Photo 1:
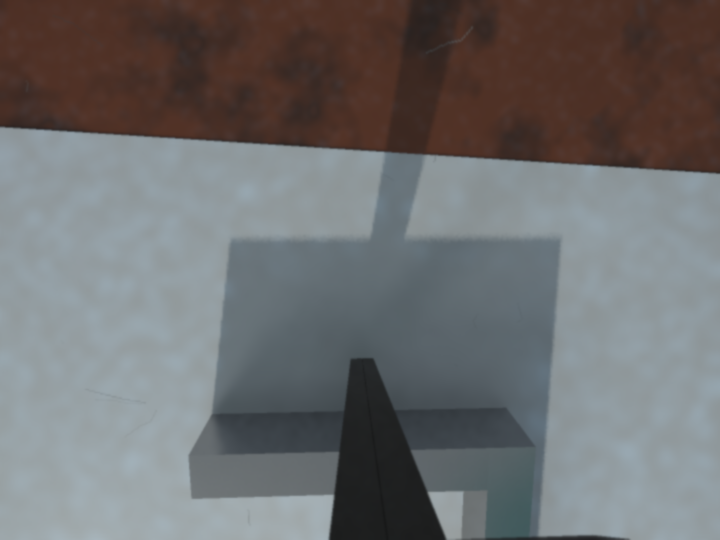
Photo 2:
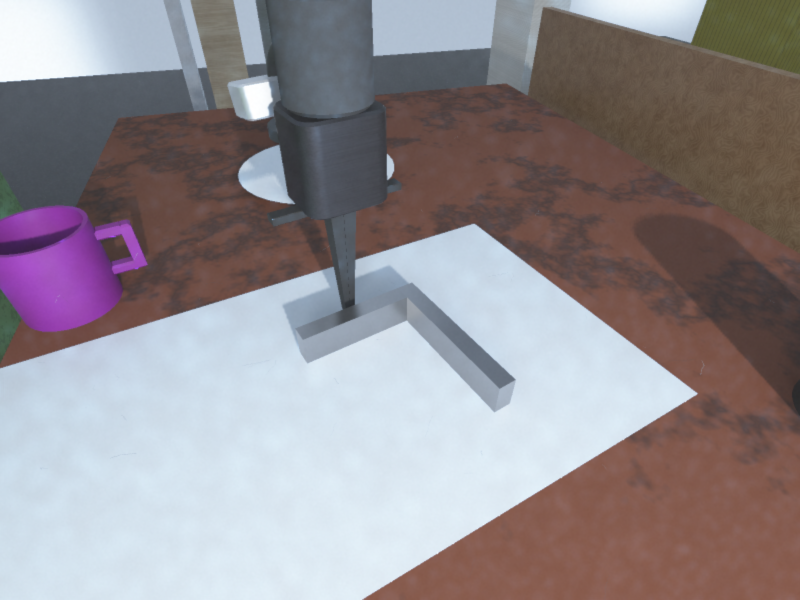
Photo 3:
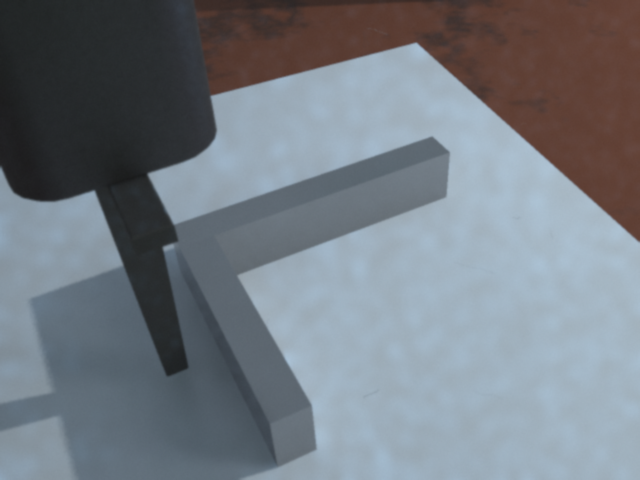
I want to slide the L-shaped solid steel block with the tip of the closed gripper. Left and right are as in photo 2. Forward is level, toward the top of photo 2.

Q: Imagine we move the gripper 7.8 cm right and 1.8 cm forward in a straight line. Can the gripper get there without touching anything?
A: No
